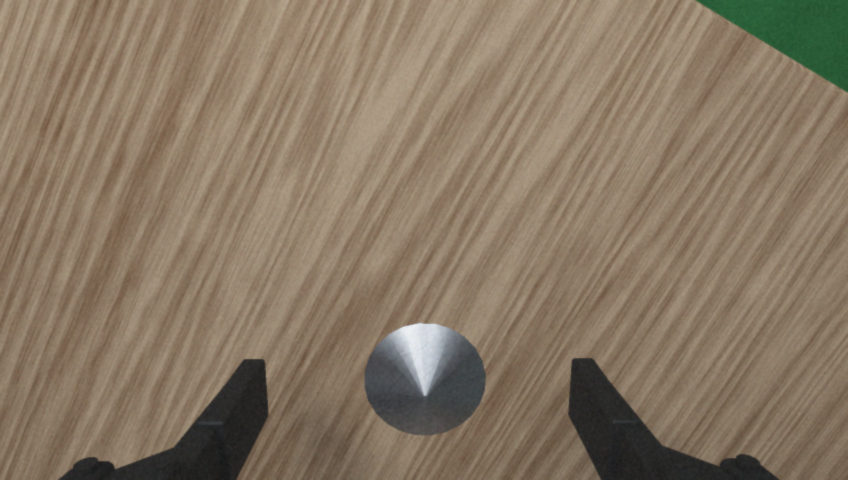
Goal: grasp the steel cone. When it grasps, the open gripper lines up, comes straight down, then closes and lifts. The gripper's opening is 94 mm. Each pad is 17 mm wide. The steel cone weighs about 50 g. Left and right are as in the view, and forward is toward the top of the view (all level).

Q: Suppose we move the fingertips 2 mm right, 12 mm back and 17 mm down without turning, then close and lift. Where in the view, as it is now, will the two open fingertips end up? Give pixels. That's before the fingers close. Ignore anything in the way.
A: [289, 395] and [560, 394]

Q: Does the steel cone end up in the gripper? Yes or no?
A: No

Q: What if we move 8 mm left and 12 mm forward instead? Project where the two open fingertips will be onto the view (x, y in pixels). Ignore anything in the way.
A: [237, 352] and [544, 352]

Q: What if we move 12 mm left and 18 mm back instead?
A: [233, 439] and [529, 438]

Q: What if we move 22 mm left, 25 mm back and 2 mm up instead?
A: [201, 463] and [497, 461]

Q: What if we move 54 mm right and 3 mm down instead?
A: [442, 382] and [737, 381]
